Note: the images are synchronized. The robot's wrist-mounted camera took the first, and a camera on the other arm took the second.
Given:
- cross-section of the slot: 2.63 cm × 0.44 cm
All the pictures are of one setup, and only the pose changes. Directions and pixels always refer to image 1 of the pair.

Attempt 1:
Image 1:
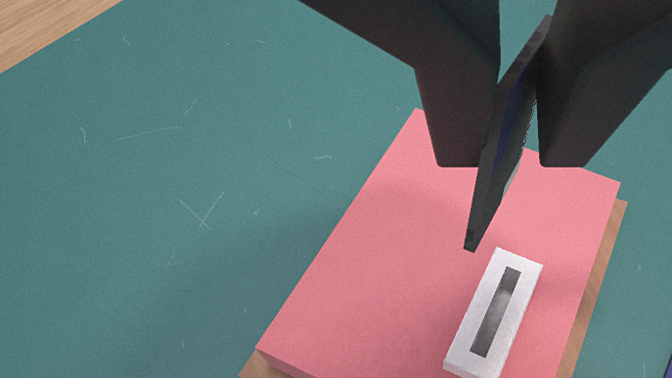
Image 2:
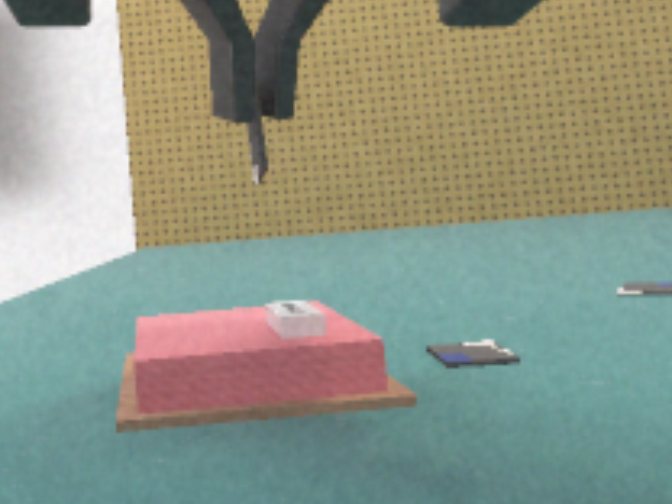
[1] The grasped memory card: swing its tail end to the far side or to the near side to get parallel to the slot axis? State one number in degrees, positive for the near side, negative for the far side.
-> +10
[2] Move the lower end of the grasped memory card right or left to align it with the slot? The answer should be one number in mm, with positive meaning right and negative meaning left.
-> +7
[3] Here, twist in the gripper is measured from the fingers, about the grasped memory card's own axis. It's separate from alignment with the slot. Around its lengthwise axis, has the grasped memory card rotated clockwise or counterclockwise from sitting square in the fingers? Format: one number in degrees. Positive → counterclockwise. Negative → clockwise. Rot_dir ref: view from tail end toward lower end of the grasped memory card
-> -24
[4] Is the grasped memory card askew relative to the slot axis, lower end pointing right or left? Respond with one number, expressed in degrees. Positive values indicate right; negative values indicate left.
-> 0
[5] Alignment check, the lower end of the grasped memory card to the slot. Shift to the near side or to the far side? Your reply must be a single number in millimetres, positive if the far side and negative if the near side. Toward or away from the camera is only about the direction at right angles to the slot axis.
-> 0
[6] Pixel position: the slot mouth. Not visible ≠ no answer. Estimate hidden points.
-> (496, 309)

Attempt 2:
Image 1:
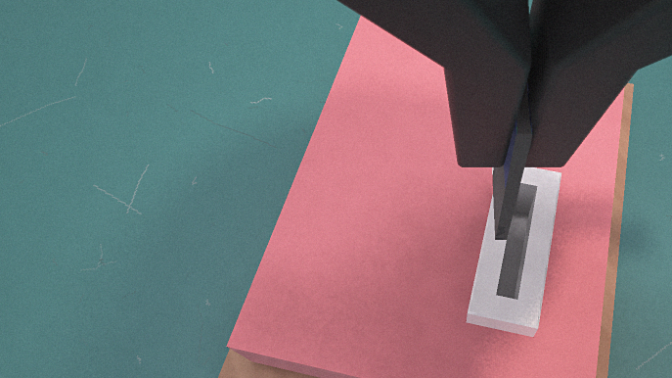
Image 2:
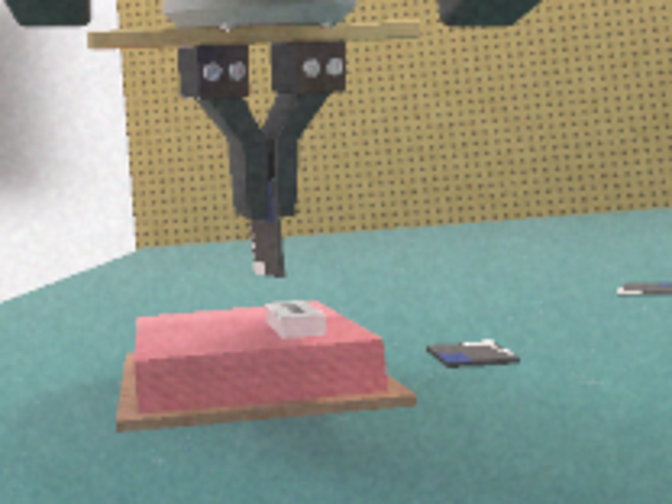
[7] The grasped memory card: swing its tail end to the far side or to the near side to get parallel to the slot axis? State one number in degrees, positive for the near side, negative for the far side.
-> 0
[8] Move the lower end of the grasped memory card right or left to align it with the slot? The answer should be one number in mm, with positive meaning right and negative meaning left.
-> +6
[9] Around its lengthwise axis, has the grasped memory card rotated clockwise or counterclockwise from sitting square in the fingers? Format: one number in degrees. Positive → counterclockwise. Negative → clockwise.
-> 0
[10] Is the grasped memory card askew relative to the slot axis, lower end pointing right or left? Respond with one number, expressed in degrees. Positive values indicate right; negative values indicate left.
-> 0
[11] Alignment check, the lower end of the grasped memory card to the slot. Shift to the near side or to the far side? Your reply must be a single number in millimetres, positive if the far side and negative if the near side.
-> -5
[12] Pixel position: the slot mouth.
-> (517, 237)

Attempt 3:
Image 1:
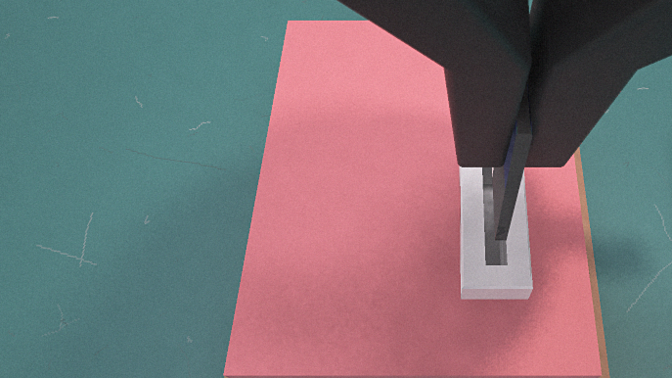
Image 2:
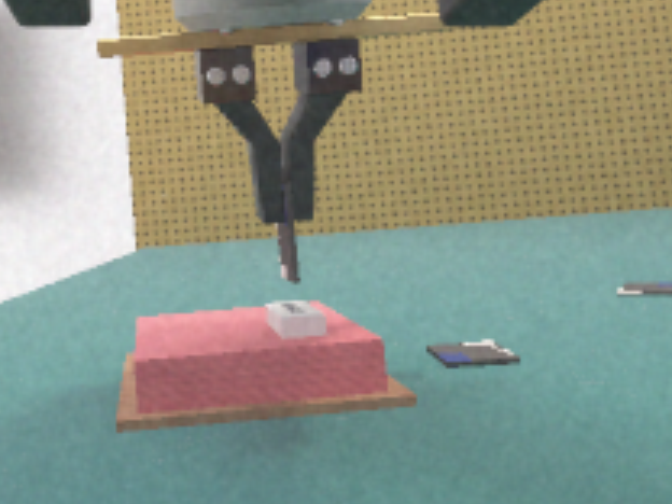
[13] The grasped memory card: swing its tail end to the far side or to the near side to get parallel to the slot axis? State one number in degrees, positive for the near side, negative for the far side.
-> 0
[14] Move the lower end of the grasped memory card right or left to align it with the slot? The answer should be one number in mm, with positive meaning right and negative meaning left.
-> 0
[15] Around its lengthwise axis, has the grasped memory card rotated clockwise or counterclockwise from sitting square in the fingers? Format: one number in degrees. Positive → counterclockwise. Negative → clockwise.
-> 0
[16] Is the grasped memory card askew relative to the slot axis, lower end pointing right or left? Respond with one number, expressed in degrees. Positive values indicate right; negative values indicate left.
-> 0
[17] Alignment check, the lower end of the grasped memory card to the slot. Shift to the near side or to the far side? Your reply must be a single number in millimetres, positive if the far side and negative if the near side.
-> 0
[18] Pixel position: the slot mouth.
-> (493, 206)

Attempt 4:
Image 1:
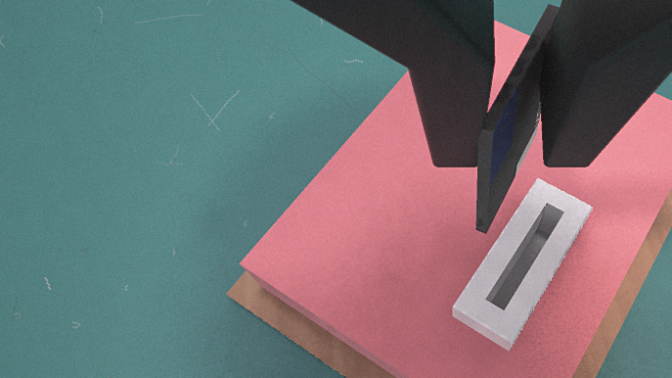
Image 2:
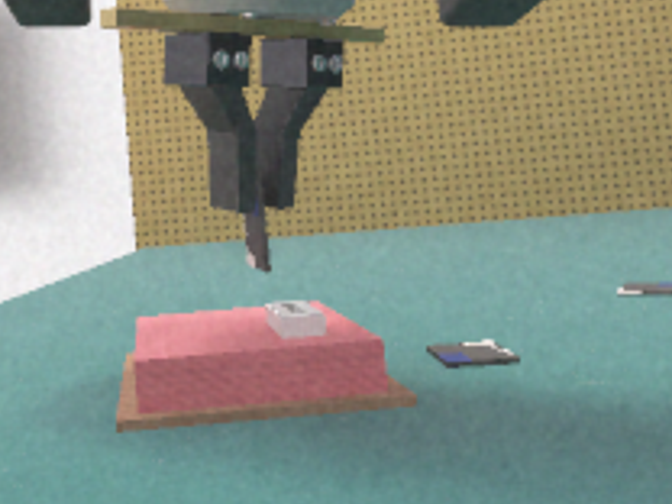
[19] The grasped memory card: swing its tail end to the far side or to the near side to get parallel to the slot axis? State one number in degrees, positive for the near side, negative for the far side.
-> -2
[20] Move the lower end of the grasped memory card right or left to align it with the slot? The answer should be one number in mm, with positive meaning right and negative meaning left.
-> +7
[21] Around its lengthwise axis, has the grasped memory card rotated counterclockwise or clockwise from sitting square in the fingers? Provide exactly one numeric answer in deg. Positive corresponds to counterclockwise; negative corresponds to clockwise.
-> -26
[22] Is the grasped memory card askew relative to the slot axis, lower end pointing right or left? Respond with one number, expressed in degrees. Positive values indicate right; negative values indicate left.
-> +2
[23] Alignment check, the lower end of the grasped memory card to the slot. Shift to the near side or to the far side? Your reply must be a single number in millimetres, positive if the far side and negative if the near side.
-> -8
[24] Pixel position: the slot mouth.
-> (526, 254)
